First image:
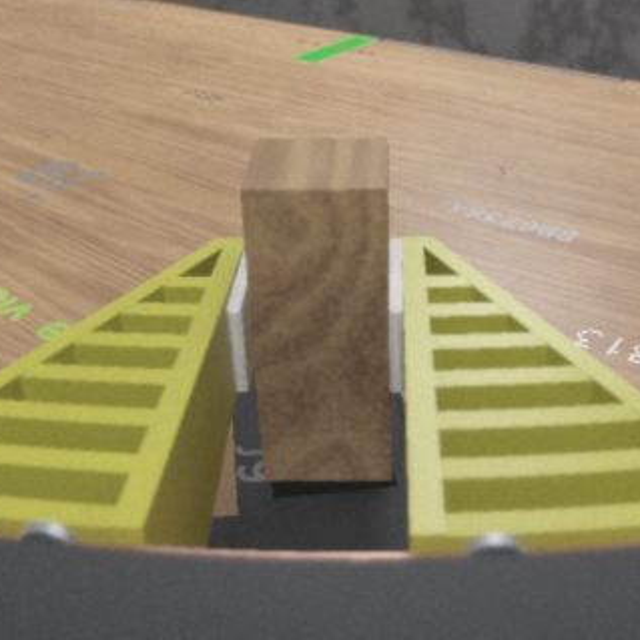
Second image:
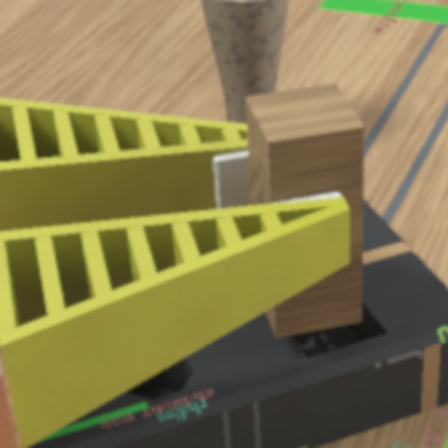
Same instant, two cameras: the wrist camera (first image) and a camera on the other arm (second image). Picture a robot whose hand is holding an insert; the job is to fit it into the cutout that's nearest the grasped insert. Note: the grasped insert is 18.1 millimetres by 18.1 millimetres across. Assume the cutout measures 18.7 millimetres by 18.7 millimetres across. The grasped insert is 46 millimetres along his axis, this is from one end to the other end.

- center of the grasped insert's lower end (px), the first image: [331, 443]
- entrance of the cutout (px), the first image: [328, 455]
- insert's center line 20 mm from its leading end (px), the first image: [325, 331]
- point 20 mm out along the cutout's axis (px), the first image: [323, 350]
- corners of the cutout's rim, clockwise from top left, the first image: [265, 426], [378, 416], [397, 486], [273, 498]
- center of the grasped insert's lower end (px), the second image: [307, 303]
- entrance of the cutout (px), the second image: [328, 320]
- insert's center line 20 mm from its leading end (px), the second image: [305, 224]
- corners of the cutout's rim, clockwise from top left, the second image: [270, 308], [348, 285], [388, 333], [307, 358]
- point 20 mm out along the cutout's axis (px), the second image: [328, 243]
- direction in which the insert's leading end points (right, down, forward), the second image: [0.07, 0.81, 0.58]
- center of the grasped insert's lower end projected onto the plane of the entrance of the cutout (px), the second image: [307, 327]
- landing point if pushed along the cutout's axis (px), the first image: [332, 474]
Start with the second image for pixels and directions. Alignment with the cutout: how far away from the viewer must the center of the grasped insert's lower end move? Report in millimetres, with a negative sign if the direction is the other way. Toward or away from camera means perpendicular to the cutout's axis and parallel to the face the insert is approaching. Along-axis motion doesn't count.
2.1
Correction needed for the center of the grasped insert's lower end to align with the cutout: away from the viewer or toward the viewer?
away
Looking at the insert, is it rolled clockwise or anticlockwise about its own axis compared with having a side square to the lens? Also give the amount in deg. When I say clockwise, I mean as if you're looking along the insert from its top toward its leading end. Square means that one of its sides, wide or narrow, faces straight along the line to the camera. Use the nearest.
15° anticlockwise
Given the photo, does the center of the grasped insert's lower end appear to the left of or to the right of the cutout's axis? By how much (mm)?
4.4 mm left
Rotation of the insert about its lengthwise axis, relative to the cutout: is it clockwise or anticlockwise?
clockwise
